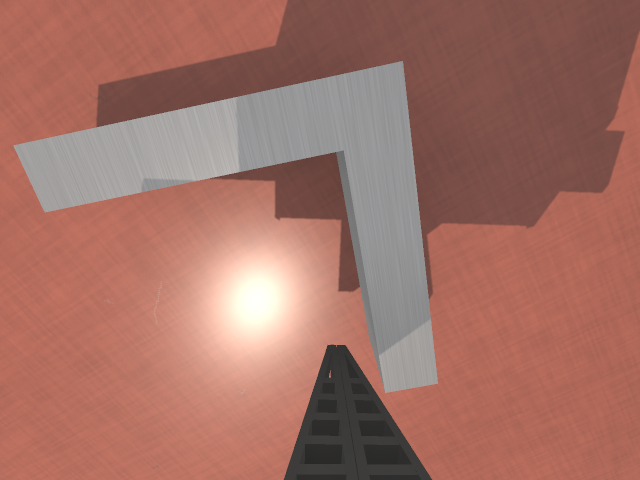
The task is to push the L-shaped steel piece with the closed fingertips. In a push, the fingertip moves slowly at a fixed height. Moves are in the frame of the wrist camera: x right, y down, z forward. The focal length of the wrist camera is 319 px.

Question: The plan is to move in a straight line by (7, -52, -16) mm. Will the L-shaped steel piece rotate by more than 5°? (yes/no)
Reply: yes

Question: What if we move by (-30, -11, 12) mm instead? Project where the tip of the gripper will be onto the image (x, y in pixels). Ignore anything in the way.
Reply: (253, 311)

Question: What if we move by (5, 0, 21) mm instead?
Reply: (345, 332)
